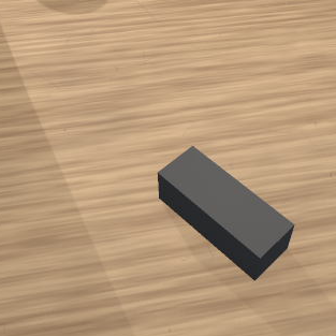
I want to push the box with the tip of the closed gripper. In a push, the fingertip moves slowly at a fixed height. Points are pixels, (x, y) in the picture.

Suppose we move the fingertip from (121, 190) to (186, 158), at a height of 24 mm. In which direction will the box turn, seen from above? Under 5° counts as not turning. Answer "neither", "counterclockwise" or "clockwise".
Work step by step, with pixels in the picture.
In the picture, it goes mostly right.
The center of mass is at (222, 210). Projected to the push's height, it's at (223, 201).
The push's line passes above the center of mass.
Pushing right, above the center of mass, turns it clockwise.
Answer: clockwise
